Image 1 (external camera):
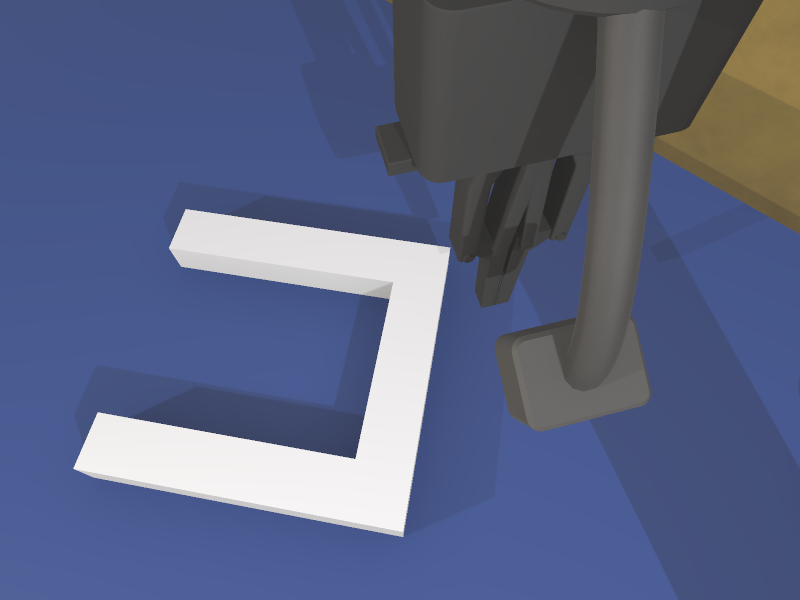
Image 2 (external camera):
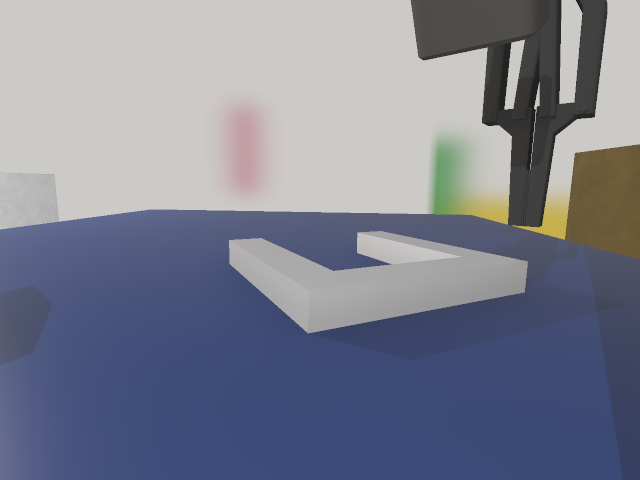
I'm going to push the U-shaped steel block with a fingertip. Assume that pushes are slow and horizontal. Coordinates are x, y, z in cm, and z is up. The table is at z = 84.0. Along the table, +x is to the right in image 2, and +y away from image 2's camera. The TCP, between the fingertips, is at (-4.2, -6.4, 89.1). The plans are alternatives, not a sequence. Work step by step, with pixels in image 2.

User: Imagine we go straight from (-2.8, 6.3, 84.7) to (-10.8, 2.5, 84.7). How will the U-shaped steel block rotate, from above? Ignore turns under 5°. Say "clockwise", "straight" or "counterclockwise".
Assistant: Center of mass: (369, 267)
Path: (457, 256) to (375, 265)
Looking along the push, its line passes 1.6 cm right of the center of mass.
Pushing on the right turns it counterclockwise.
Answer: counterclockwise

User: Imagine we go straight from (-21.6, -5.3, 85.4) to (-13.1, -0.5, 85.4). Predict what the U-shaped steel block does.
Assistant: Center of mass: (369, 267)
Path: (213, 281) to (351, 265)
The line of the push goes through the center of mass.
That leaves almost no lever to turn it.
Answer: It slides along with almost no turn.

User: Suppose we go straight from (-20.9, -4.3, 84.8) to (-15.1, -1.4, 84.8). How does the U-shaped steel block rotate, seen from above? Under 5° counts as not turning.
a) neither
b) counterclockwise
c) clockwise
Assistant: Center of mass: (369, 267)
Path: (229, 287) to (322, 276)
The line of the push goes through the center of mass.
That leaves almost no lever to turn it.
Answer: a

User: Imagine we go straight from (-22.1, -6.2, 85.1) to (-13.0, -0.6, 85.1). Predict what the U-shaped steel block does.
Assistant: Center of mass: (369, 267)
Path: (199, 291) to (351, 269)
The line of the push goes through the center of mass.
That leaves almost no lever to turn it.
Answer: It slides along with almost no turn.
